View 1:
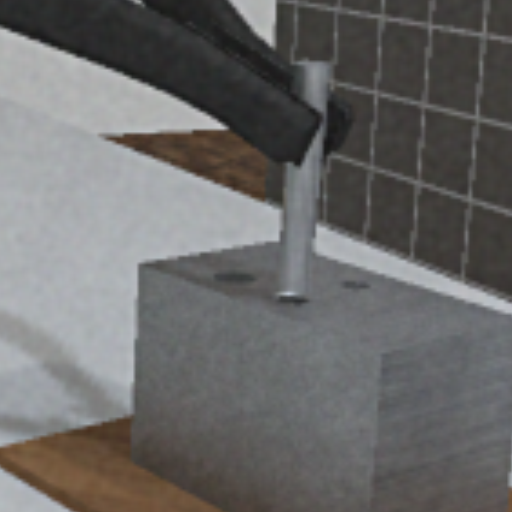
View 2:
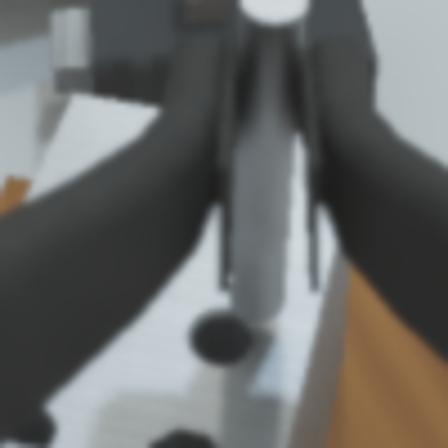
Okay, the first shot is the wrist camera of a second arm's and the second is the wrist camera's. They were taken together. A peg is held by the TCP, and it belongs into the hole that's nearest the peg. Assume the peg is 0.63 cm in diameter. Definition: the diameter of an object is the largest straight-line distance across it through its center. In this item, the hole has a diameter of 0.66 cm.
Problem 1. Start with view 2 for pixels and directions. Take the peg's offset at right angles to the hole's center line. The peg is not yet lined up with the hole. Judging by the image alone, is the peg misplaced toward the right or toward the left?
Toward the right
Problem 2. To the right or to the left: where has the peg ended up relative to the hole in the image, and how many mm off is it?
To the right, 3.9 mm
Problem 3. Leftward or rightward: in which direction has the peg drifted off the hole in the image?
Rightward
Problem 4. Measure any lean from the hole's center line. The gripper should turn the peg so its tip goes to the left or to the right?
So the tip goes to the right.
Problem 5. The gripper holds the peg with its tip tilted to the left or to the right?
The tip is tilted to the left.
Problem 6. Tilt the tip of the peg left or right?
Right
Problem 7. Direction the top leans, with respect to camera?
Away from the camera.
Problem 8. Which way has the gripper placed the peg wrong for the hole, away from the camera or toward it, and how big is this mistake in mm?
Away from the camera, 2.4 mm.
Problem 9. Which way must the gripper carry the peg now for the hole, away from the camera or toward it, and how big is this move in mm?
Toward the camera, 2.4 mm.
